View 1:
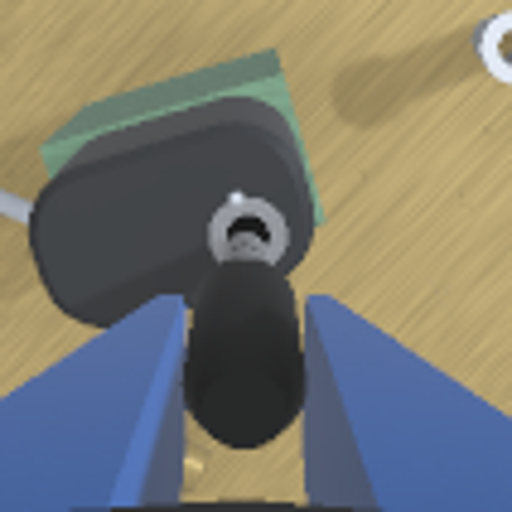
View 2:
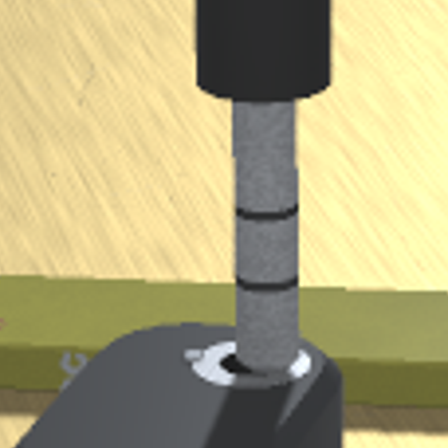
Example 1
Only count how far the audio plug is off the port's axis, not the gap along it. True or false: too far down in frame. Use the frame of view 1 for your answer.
True
